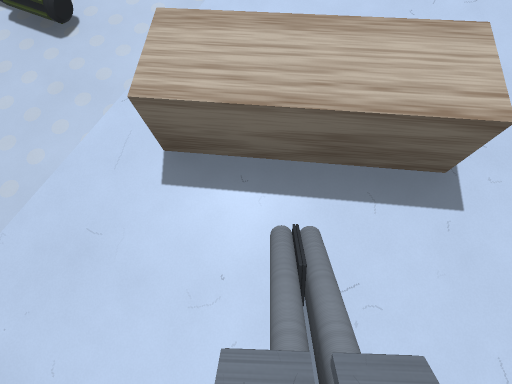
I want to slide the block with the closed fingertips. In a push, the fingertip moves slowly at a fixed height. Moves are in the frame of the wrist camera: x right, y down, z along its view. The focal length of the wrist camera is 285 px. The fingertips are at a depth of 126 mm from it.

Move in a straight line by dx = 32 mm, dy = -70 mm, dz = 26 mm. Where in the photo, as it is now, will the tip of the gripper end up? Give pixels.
(348, 101)

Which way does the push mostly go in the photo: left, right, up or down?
up

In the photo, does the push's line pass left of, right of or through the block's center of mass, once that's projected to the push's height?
Right of it

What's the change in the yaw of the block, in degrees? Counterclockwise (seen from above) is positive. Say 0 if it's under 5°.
25

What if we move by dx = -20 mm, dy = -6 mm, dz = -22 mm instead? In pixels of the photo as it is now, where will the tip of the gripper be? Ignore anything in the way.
(246, 236)

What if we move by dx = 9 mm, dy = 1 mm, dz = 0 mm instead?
(315, 243)

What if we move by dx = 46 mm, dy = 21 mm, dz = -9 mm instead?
(409, 296)

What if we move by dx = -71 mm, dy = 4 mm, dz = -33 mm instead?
(89, 270)
